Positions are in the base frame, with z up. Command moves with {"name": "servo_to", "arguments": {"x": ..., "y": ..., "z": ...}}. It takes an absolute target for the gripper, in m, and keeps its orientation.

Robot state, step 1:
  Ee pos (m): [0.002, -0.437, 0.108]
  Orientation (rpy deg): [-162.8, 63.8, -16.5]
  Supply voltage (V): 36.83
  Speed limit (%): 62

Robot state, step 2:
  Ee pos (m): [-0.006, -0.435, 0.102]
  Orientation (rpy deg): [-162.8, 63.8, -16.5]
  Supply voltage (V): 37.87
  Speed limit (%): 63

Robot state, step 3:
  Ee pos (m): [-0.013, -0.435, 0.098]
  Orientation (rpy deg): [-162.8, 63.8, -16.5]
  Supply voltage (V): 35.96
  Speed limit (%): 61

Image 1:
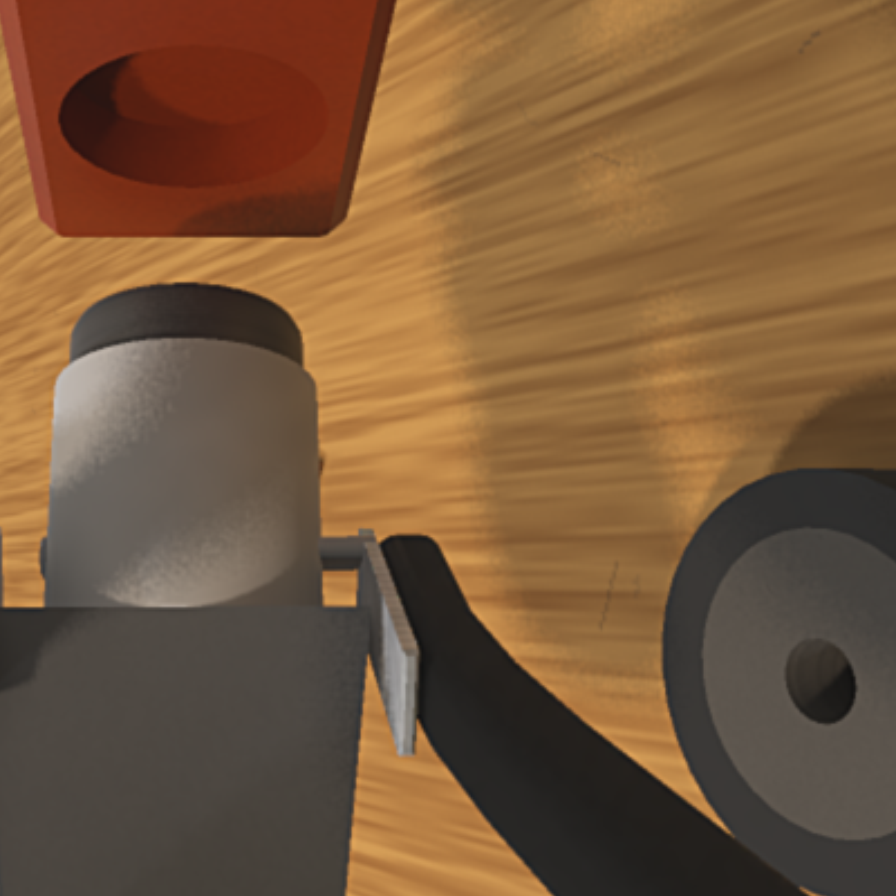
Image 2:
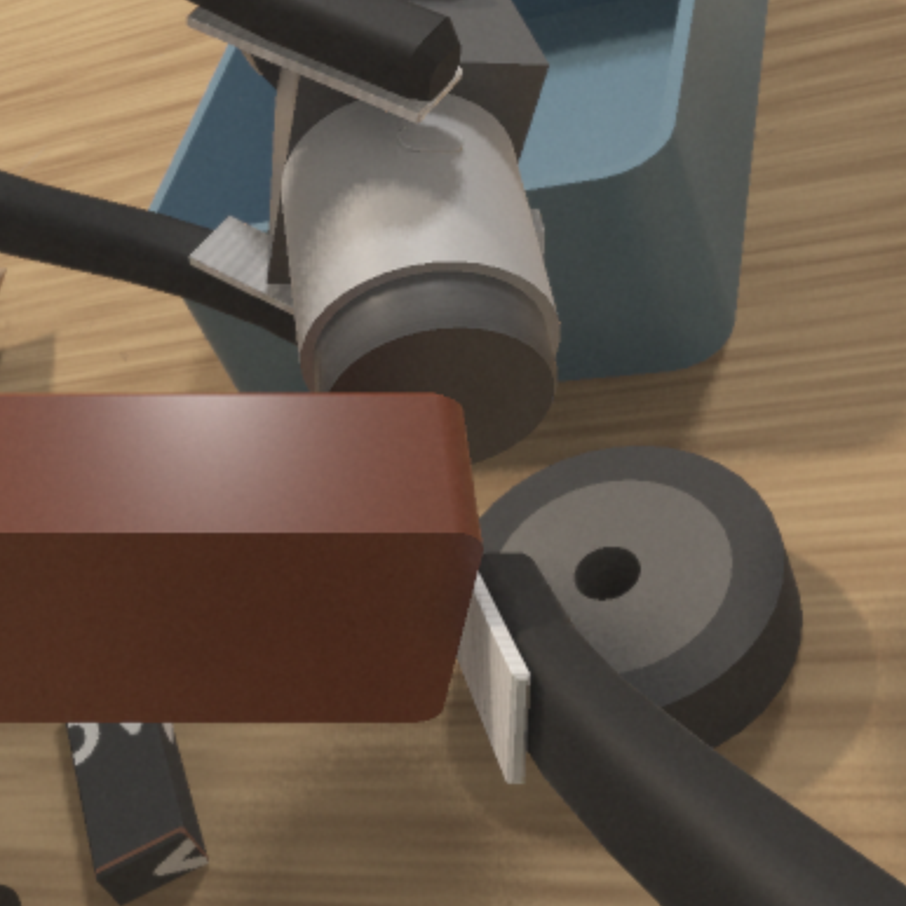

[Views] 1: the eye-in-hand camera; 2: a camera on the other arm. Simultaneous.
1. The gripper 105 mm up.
{"name": "servo_to", "arguments": {"x": -0.013, "y": -0.435, "z": 0.203}}
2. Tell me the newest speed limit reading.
61%
